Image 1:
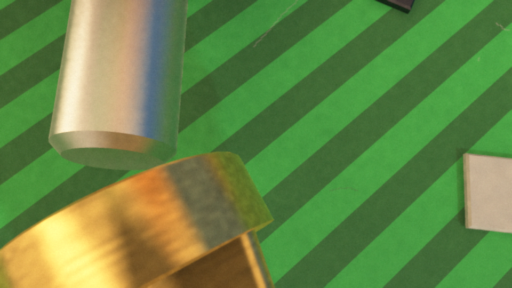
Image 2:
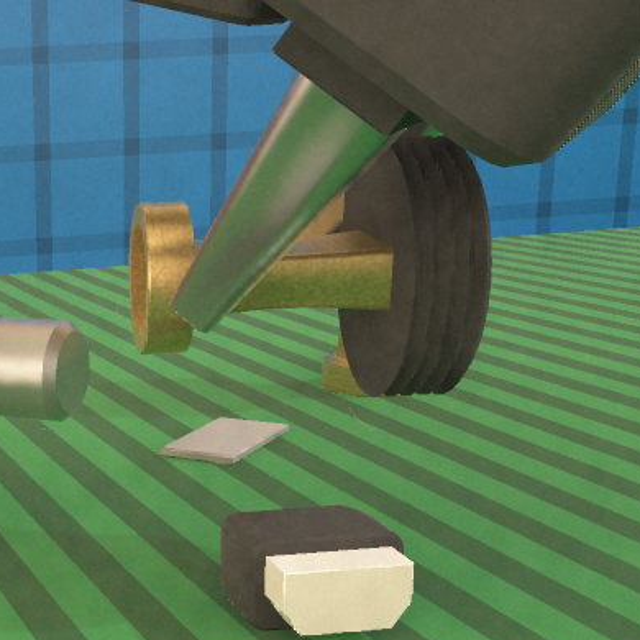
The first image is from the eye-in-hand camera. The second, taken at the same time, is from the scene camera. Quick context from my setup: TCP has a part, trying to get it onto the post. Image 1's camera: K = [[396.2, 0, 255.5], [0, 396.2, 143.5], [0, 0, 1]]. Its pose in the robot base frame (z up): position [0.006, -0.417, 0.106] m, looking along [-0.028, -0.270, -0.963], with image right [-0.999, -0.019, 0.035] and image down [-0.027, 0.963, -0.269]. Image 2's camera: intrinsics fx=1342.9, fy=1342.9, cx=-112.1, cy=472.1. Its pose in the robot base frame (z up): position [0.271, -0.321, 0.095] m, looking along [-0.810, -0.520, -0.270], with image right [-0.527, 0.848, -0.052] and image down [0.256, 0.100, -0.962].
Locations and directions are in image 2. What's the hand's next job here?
Swing the part's rear end 5° down in the image and 29° towards the camera, pivoting on its leading end. Move the part 19 mm down in the image and 5 mm towards the camera. Then guide it straight on.
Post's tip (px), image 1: (114, 160)
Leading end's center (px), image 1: (129, 214)
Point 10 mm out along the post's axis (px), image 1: (106, 220)
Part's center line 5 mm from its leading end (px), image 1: (146, 252)
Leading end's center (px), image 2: (138, 279)
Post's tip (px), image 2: (73, 371)
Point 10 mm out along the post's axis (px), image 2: (120, 374)
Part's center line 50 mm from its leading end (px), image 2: (396, 268)
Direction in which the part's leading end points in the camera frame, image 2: [-1.00, 0.04, 0.05]
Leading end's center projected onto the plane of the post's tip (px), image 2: (89, 278)
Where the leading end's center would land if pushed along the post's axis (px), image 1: (138, 129)

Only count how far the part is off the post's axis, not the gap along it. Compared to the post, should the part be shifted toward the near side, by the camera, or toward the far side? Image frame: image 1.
Toward the far side, 19 mm.

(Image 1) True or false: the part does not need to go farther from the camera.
False
